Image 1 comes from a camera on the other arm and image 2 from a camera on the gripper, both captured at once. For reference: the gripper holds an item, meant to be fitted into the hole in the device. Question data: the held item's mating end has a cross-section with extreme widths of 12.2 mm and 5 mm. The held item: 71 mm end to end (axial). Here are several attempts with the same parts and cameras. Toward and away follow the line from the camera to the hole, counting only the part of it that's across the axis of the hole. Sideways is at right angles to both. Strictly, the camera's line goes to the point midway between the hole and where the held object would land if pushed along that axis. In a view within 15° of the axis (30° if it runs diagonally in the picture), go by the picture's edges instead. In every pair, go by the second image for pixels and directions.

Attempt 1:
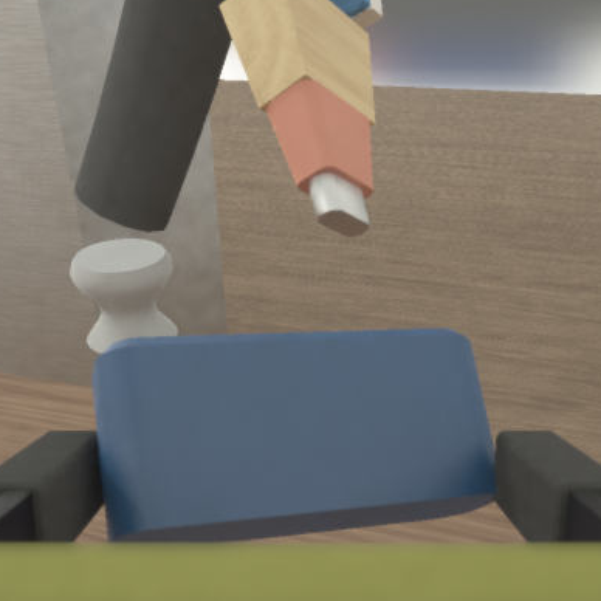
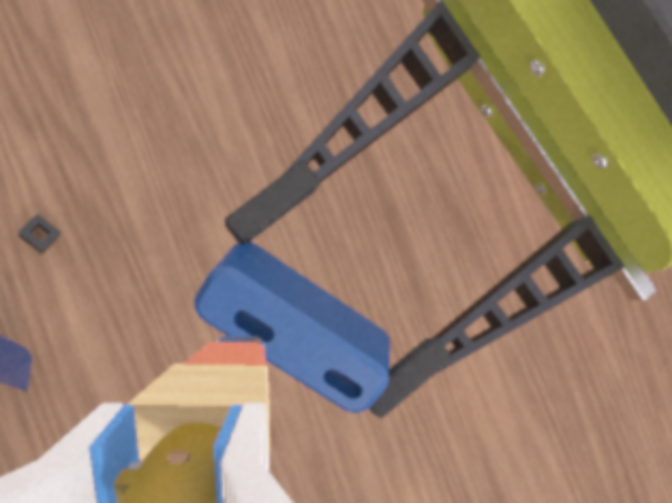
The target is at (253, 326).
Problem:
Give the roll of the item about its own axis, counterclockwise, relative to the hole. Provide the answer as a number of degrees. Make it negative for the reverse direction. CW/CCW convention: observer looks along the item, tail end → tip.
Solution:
34.6
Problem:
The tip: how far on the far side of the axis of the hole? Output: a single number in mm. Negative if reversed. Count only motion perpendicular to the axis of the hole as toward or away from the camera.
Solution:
-4
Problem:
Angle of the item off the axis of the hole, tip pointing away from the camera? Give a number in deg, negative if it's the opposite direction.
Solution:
-0.2
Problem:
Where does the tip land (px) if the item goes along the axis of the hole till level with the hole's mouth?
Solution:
(258, 313)
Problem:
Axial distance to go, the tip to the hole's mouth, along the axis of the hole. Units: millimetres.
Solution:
21 mm

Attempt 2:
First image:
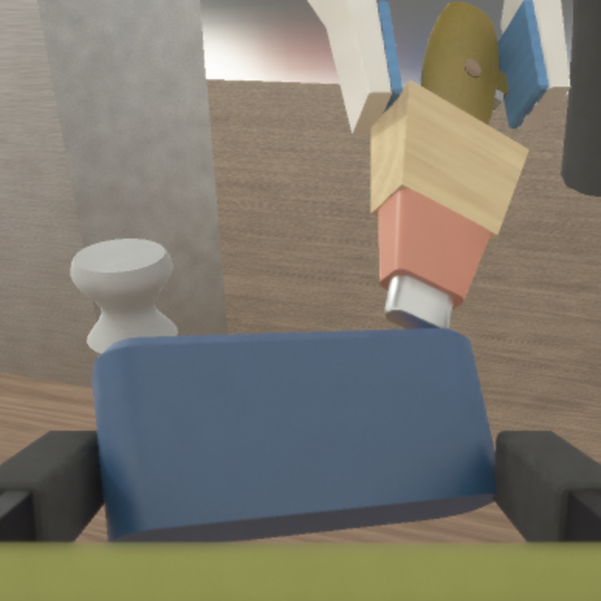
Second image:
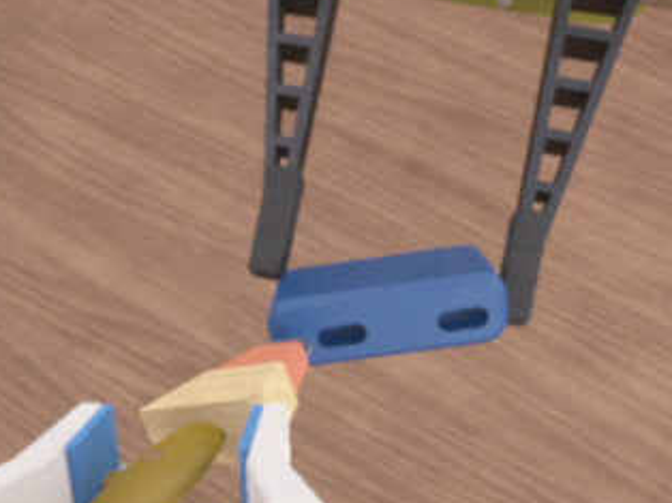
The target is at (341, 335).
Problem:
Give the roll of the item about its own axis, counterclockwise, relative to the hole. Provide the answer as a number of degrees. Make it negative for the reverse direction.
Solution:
9.6
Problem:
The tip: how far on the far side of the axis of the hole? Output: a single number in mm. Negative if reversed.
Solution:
2
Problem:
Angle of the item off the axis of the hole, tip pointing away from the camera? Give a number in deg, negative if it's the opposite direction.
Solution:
-5.4
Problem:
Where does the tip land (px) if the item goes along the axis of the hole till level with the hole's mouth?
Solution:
(292, 340)
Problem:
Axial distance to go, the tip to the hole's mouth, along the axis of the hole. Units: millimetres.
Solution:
4 mm

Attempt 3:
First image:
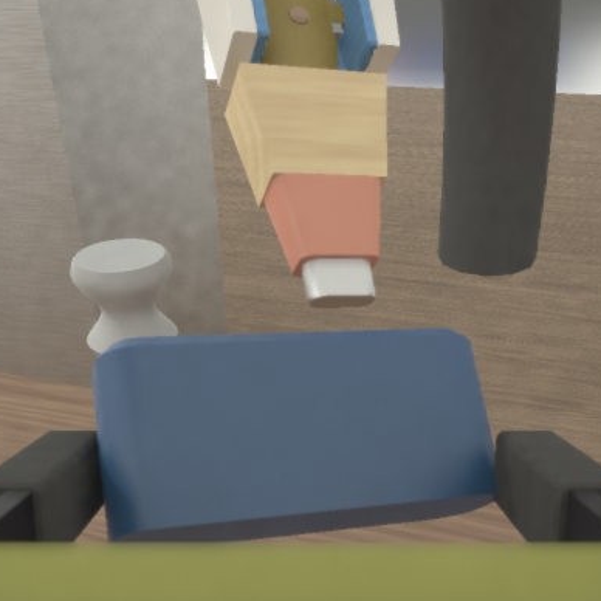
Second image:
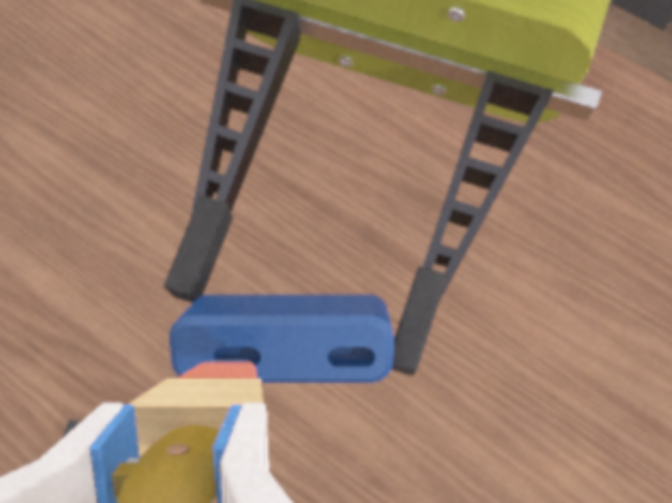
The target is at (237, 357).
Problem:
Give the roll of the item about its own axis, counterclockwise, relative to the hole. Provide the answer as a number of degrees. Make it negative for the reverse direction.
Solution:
0.0
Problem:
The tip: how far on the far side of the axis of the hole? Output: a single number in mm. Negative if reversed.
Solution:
0
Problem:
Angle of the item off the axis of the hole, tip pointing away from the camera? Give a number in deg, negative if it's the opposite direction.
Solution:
0.0
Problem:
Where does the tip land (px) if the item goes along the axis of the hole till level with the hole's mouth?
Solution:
(237, 357)
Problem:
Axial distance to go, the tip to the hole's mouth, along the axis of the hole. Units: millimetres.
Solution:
9 mm

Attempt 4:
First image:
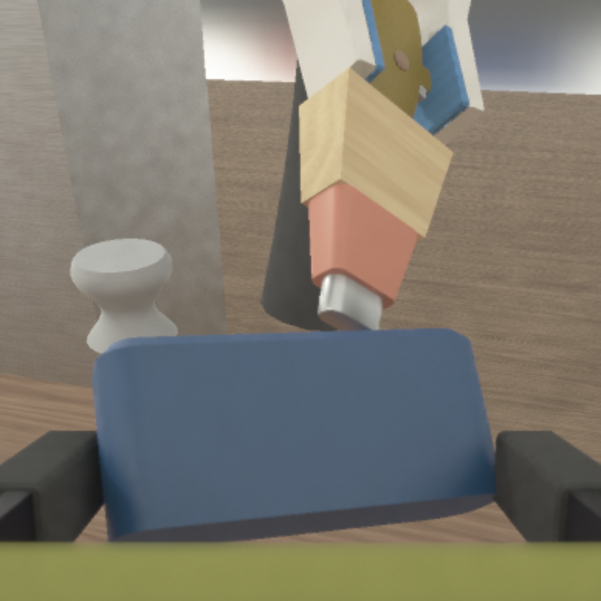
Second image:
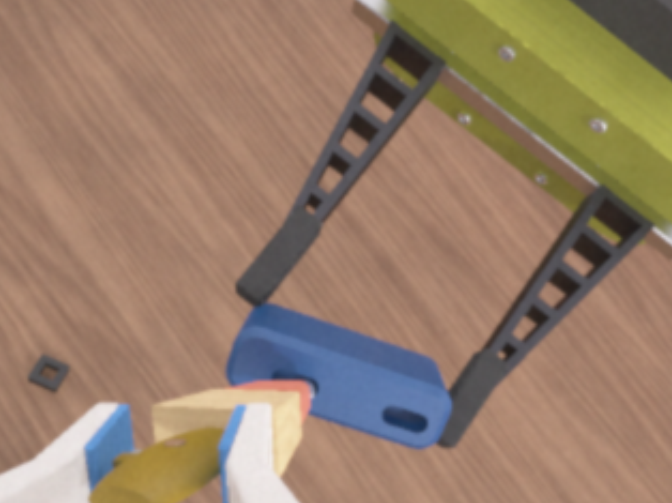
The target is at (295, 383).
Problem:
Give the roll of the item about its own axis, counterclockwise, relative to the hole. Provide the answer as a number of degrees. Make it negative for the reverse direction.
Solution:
23.3
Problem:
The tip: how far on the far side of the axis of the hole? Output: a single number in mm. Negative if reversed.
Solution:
0
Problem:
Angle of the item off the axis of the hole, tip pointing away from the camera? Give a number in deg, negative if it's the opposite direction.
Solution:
2.2
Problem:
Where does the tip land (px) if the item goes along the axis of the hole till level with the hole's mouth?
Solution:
(294, 383)
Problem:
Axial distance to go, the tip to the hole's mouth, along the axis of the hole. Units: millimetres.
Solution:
5 mm

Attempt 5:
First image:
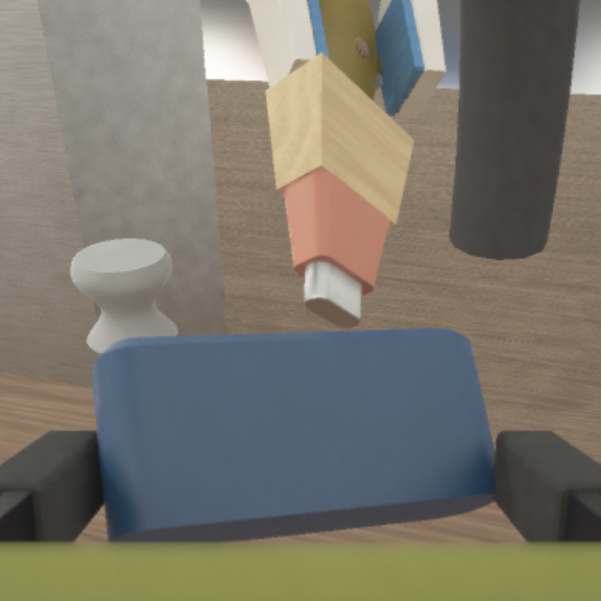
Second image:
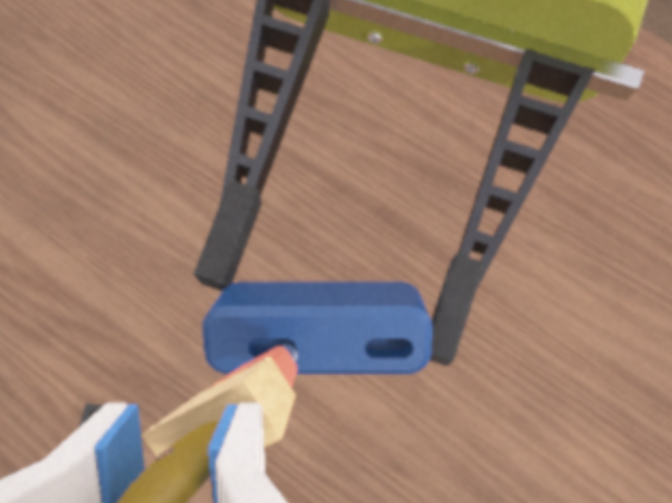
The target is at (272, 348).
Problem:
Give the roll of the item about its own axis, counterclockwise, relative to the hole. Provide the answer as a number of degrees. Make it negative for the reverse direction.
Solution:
31.4
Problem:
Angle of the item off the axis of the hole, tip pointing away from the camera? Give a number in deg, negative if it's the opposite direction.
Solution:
-5.4
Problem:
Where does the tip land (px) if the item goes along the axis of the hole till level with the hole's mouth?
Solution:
(279, 349)
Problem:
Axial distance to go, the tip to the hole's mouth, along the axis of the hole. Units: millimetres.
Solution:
7 mm
